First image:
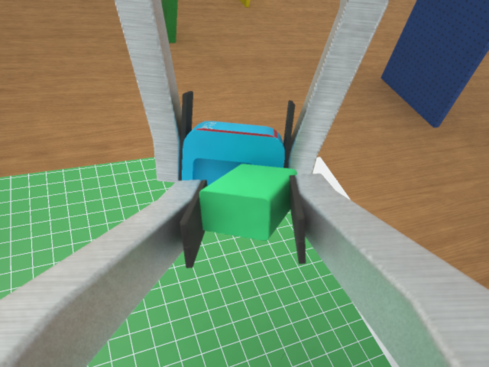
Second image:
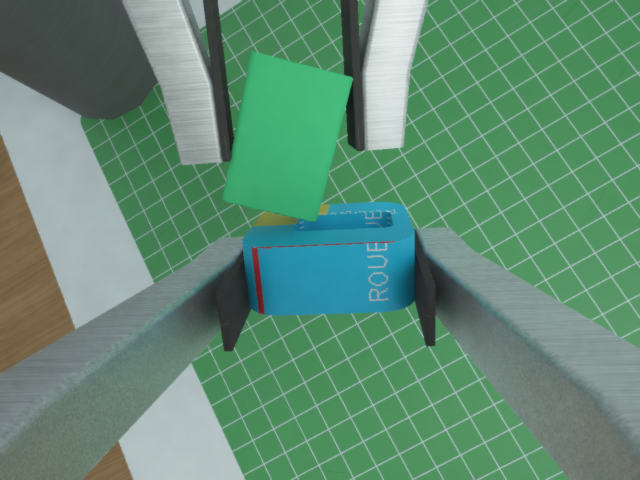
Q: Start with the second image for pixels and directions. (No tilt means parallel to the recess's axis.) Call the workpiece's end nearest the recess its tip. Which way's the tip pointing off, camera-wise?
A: Away from the camera.
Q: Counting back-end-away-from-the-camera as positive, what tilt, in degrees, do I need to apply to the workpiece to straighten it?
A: 2 degrees
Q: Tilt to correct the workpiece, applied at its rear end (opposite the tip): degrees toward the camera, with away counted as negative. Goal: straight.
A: -2°
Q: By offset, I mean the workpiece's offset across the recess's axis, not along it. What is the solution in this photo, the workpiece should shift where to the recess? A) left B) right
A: B
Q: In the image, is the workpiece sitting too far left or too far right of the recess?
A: Left
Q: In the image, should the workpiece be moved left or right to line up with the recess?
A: Right
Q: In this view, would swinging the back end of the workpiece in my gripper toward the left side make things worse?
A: No
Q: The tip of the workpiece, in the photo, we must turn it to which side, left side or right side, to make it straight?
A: right
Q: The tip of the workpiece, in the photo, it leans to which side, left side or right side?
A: left
